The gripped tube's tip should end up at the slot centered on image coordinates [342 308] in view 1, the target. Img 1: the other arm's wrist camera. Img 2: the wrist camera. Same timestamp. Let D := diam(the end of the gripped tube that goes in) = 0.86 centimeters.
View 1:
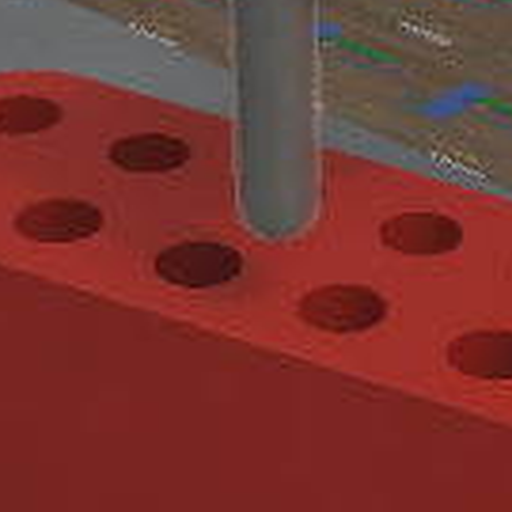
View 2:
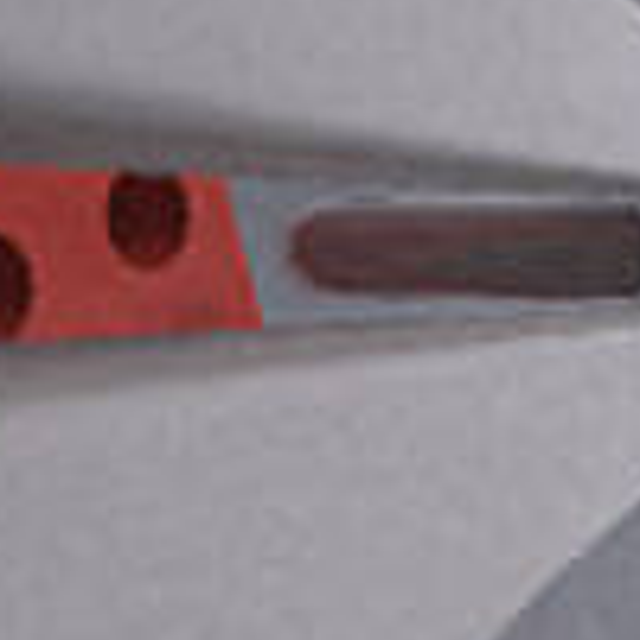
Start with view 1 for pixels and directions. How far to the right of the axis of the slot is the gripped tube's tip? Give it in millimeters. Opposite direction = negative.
-7

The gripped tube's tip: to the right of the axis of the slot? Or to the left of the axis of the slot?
Left

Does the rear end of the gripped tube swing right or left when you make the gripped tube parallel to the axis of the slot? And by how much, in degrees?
0 deg
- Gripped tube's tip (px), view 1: (279, 238)
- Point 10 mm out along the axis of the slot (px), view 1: (342, 228)
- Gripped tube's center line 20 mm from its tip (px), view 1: (275, 65)
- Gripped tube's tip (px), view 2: (293, 249)
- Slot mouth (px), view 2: (148, 214)
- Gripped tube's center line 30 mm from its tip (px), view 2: (600, 252)
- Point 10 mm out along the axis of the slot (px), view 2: (244, 213)
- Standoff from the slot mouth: 10 mm
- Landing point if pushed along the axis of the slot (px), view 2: (201, 249)
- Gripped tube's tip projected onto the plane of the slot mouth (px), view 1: (280, 317)
